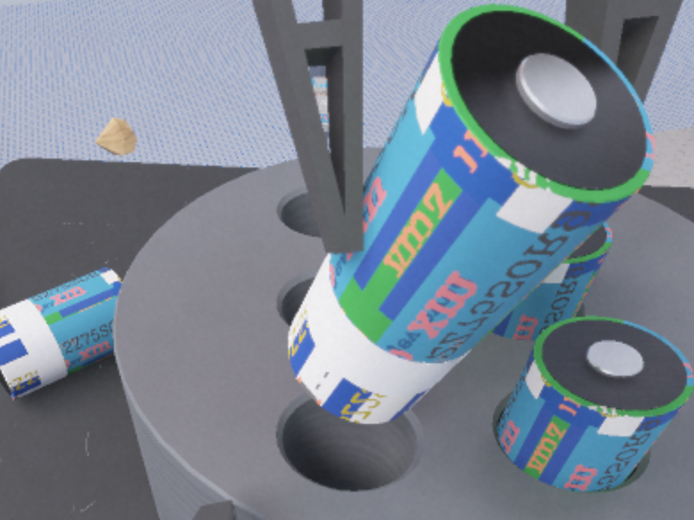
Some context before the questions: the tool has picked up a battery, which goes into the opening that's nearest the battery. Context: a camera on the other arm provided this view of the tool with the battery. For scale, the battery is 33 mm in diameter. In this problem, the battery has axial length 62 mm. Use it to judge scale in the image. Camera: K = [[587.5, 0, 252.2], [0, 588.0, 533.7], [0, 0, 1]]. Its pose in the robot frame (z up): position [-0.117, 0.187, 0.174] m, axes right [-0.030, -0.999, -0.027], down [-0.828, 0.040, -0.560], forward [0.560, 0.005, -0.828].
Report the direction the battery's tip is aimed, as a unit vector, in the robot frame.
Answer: [0.29, 0.27, -0.92]
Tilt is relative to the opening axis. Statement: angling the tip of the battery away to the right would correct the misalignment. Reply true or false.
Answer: true
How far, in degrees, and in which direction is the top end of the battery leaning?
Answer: 19° to the right
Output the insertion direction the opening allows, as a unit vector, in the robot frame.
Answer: [0.00, 0.00, -1.00]
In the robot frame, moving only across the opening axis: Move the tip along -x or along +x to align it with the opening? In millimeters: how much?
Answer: -x, 2.9 mm
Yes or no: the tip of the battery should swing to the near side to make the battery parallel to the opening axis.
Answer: yes
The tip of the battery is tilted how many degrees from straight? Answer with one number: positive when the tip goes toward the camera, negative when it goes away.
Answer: -14°
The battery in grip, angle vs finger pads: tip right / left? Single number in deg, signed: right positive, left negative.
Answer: -13
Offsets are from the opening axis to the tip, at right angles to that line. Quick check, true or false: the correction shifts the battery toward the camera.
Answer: True
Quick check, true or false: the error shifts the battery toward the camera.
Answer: False
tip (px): [356, 358]
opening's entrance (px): [349, 434]
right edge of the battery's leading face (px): [421, 380]
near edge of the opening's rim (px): [341, 486]
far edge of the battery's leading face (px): [370, 302]
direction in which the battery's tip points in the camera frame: [-0.25, 0.28, 0.93]
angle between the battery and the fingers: 50°
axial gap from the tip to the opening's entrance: 21.3 mm
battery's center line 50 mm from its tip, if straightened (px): [395, 98]
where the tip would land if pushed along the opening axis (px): [346, 425]
